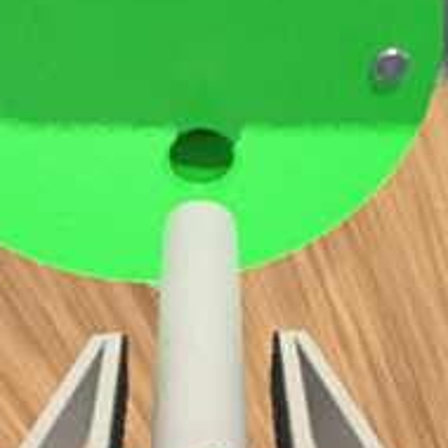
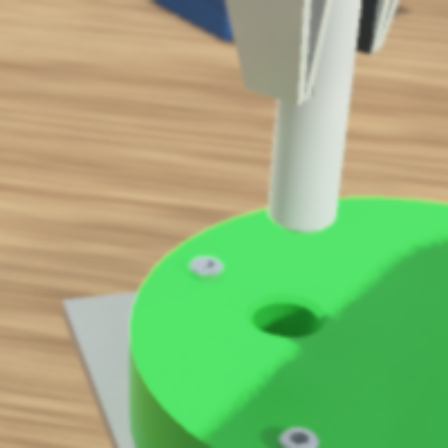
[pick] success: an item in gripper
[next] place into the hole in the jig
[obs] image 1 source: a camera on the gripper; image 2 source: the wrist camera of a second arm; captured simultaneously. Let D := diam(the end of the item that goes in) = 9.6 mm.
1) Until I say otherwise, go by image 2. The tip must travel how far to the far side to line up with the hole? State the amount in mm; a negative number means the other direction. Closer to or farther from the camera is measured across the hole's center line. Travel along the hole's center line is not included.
0.2
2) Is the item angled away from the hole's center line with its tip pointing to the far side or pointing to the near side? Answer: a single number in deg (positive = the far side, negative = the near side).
0
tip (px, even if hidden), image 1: (200, 223)
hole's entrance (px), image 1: (201, 160)
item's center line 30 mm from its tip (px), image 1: (200, 421)
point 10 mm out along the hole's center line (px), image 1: (201, 202)
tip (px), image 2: (300, 221)
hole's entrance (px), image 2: (286, 315)
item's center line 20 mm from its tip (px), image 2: (314, 83)
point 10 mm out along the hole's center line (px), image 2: (292, 255)
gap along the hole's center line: 15.5 mm
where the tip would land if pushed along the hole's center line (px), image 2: (291, 316)
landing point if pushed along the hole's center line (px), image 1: (200, 156)
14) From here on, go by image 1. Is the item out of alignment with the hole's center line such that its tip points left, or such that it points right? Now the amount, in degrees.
0°
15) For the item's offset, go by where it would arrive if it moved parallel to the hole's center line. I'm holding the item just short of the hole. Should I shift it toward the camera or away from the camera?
I should shift it away from the camera.
